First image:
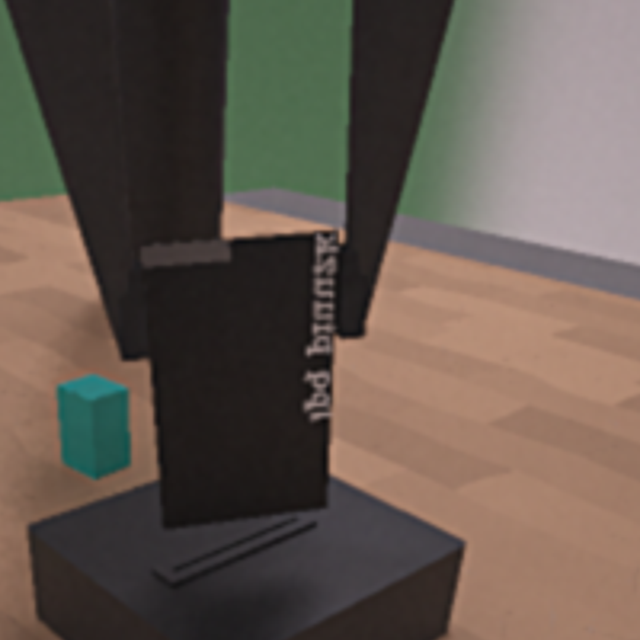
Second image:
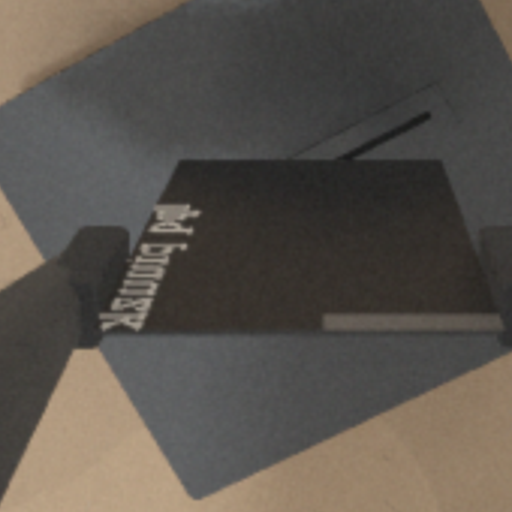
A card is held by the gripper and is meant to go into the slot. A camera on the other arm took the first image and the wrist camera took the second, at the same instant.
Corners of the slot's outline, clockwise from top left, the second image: (209, 223), (426, 111), (430, 119), (213, 231)
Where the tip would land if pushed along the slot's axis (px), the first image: (244, 551)
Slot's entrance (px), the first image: (238, 543)
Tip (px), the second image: (310, 161)
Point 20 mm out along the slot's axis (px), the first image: (241, 489)
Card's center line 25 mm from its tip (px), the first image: (245, 447)
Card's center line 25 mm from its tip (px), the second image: (307, 196)
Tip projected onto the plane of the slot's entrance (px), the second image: (314, 146)
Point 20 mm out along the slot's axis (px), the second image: (311, 199)

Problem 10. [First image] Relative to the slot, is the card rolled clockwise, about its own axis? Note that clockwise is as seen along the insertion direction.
Yes

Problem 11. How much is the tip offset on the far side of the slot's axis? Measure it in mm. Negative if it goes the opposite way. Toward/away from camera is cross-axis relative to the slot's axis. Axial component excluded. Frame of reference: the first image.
-5.4

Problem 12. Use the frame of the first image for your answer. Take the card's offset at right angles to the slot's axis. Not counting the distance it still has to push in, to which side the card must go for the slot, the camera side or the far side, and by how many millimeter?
To the far side, 5.4 mm.
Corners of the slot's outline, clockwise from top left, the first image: (172, 568), (294, 517), (298, 519), (176, 571)
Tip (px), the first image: (246, 518)

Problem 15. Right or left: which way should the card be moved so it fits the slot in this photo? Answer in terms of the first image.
left
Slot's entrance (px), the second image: (318, 172)

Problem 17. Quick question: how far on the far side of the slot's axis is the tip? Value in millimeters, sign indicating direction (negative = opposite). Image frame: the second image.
-5.3

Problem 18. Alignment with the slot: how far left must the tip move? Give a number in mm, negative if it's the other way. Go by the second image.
-2.2

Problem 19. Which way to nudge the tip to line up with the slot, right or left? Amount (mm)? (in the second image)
Right, 2.2 mm
